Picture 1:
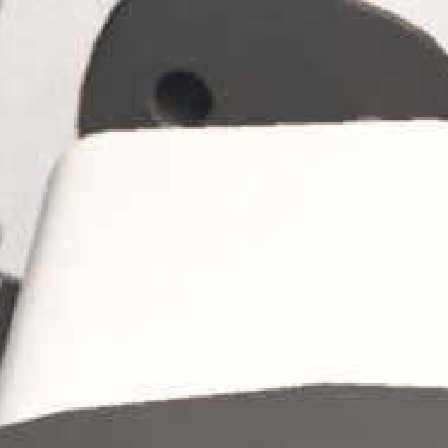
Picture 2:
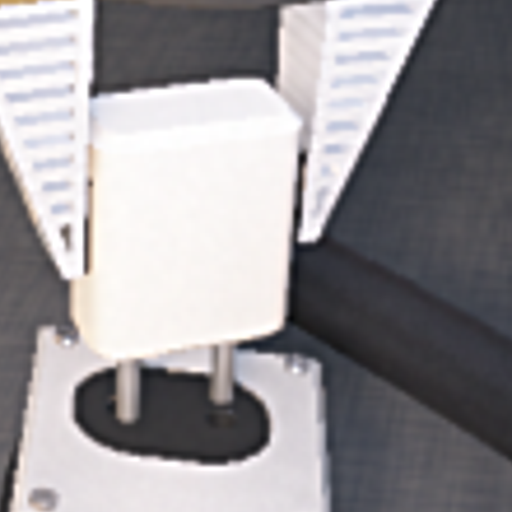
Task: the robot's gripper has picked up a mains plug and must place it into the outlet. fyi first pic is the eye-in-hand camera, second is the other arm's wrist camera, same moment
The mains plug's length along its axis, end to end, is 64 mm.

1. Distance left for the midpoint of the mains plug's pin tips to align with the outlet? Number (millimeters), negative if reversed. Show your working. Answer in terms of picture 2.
Tip at (175, 407), outlet at (172, 412)
Gap along the axis ≈ 1.2 mm
Pushed straight in, it lands at (174, 412)
Its miss has a component of 2.1 px right
Scale that way ≈ 5.24 px/mm
Offset = 2.1 / 5.24 = 0.4 mm
Answer: 0.4
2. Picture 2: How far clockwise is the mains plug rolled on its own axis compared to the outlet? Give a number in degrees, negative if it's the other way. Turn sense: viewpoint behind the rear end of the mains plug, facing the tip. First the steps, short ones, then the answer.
Across its tip, its midline runs from (117, 418) to (231, 397)
Matched to the outlet, that would run from (114, 405) to (235, 409)
So it's rolled about 22° counterclockwise
Answer: -22
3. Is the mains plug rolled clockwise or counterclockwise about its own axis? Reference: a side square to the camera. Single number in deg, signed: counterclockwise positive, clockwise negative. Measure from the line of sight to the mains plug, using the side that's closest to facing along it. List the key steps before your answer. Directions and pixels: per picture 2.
Across its tip, its midline runs from (117, 418) to (231, 397)
Square to the camera, that would run from (114, 405) to (235, 409)
So it's rolled about 21° counterclockwise
Answer: 21
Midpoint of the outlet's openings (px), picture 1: (273, 136)
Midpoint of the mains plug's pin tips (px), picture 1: (268, 139)
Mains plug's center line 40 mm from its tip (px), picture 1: (281, 365)
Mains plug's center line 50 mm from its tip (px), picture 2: (184, 175)
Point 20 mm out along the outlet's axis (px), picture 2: (186, 325)
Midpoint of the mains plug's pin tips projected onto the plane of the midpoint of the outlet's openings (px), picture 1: (269, 134)
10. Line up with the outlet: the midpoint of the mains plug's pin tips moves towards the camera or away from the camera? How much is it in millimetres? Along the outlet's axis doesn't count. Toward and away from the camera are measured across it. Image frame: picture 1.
Away, 0.1 mm
